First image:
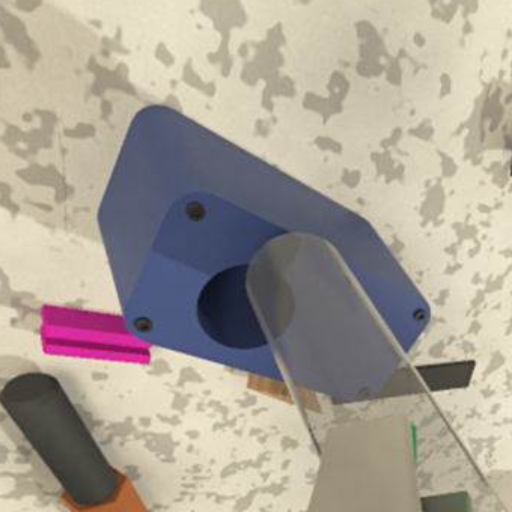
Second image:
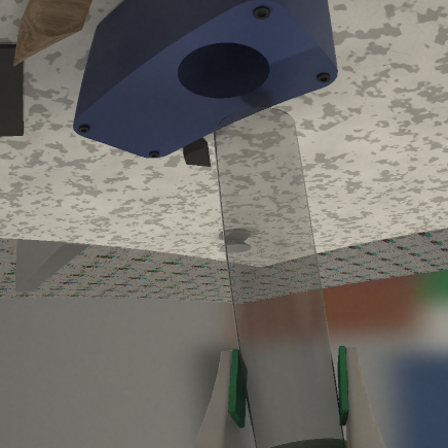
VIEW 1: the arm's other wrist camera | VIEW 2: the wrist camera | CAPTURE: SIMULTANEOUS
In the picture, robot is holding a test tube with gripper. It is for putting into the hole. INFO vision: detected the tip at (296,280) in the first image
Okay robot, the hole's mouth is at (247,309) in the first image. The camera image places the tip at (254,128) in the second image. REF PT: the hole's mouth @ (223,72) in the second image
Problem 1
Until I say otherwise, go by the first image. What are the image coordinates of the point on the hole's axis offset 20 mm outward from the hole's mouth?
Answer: (267,352)

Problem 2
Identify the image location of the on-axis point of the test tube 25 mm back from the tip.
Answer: (325,332)

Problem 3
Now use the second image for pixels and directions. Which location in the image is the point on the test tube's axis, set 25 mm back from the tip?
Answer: (262,195)

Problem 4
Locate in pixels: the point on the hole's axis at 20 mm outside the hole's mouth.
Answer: (222,124)

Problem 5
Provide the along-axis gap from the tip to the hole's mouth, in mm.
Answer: 11.7

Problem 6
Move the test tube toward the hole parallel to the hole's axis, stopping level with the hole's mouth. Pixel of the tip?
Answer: (253,100)

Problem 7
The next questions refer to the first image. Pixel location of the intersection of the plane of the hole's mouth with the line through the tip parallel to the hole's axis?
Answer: (283,256)

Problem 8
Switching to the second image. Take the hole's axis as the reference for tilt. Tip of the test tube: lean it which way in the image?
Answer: Right

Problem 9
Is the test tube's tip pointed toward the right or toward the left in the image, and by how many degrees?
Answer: Toward the left, 5°

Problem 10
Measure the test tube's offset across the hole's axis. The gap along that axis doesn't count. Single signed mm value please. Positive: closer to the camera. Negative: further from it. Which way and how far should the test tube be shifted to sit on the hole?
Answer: 15.6

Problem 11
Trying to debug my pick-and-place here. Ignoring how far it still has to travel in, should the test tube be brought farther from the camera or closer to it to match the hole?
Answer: Closer

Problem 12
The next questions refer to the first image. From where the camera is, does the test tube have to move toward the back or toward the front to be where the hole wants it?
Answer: back

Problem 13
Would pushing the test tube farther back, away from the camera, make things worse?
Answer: No

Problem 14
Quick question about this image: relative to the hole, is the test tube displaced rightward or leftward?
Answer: It's displaced rightward.

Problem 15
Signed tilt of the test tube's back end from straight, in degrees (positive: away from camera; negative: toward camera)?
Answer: -5°

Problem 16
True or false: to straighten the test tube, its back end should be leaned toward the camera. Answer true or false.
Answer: false
